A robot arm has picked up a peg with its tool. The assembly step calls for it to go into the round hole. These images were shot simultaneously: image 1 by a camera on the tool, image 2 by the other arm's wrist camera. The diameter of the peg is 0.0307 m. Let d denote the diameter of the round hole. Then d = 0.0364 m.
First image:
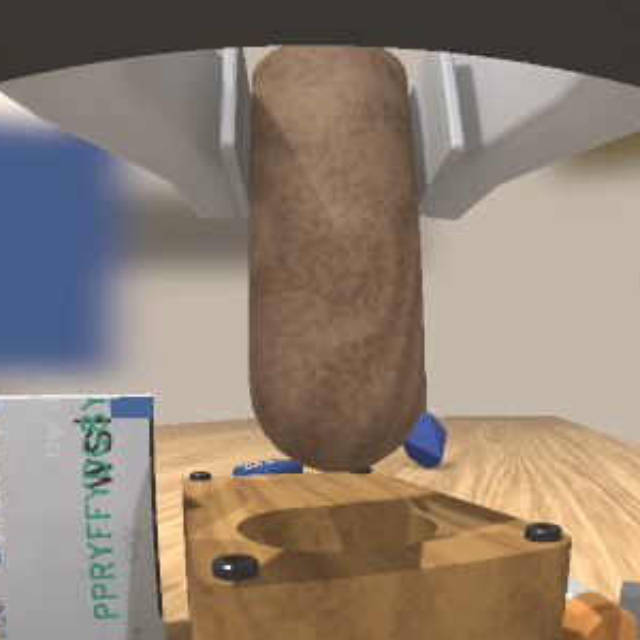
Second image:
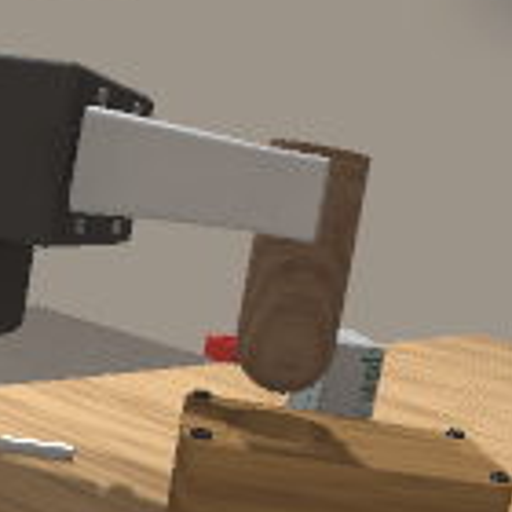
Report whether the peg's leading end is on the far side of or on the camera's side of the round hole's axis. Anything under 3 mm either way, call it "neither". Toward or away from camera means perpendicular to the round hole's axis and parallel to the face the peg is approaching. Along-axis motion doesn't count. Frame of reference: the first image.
neither
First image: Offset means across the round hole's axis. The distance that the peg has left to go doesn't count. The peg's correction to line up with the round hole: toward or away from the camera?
Away
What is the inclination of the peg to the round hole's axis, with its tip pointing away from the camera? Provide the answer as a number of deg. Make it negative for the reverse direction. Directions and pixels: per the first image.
0
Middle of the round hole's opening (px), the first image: (336,524)
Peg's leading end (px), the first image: (337,470)
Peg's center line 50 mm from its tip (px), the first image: (333,194)
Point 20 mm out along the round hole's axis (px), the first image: (336,415)
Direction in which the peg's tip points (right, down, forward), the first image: [0.01, 1.00, 0.01]
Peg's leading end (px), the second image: (276,391)
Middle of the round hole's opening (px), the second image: (276,424)
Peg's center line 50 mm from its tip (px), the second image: (305,231)
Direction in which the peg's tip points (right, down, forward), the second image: [-0.18, 0.98, 0.10]
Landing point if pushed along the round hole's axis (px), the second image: (270,423)
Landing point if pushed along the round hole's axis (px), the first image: (337,527)
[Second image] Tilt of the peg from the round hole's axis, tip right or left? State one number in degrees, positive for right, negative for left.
0
